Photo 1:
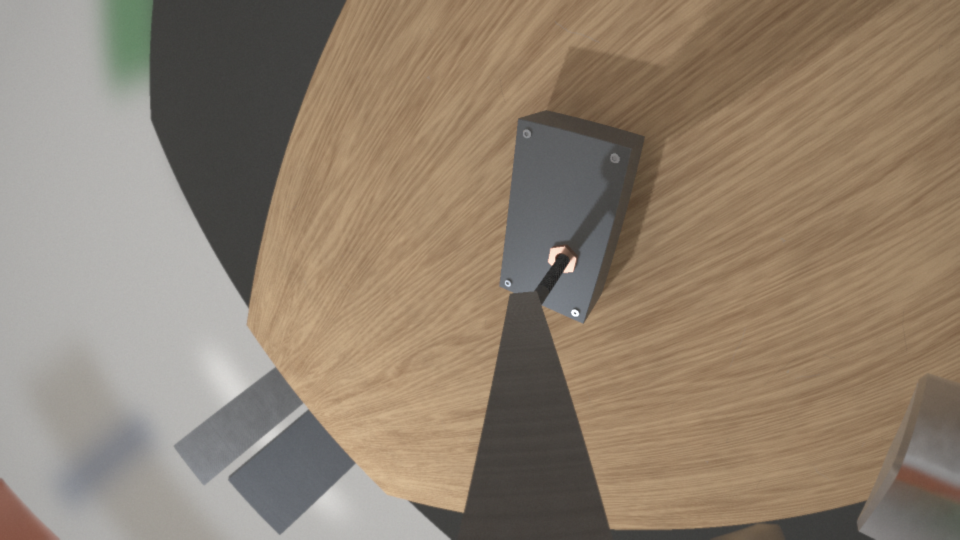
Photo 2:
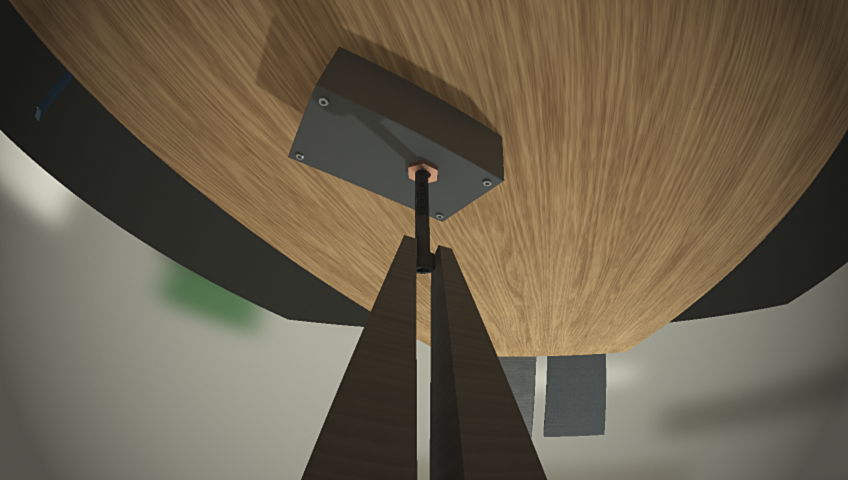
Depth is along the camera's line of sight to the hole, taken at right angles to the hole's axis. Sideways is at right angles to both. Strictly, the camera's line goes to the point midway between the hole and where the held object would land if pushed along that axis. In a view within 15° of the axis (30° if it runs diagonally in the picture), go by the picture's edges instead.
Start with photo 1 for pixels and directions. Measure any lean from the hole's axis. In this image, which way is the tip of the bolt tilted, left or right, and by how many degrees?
Left, 5 degrees

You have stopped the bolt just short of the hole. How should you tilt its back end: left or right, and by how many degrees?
Left, 5°

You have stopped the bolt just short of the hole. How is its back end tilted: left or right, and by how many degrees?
Right, 5°

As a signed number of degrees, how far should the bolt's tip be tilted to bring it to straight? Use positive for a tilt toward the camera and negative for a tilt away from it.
-6°

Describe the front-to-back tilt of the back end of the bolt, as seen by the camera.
Leaning away from the camera

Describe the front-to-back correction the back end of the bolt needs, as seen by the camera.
Leaning toward the camera

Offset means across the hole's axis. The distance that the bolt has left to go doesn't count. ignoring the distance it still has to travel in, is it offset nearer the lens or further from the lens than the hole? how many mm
nearer the lens, 1.6 mm

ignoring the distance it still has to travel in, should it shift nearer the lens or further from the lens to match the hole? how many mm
further from the lens, 1.6 mm
